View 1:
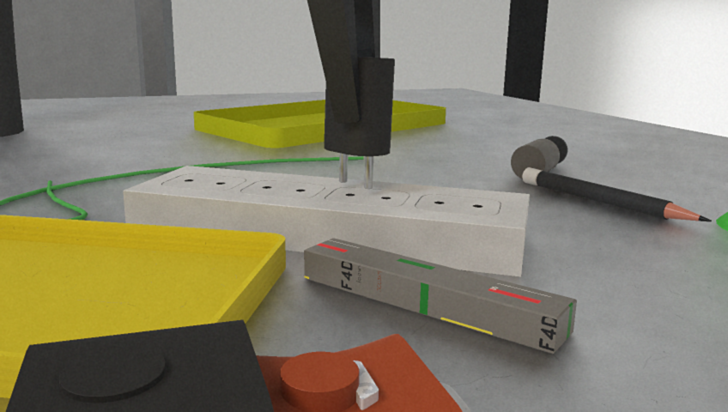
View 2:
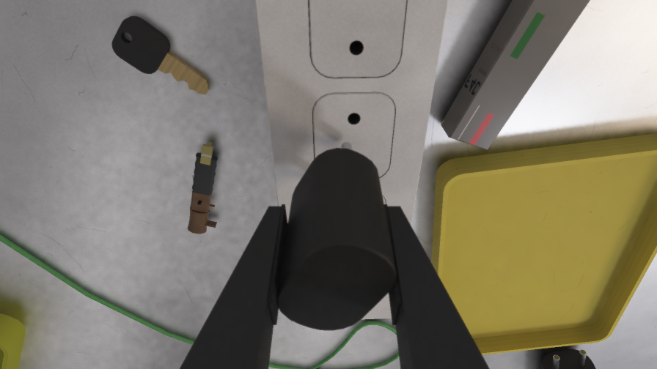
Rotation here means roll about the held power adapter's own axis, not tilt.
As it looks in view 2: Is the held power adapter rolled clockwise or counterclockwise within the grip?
Clockwise
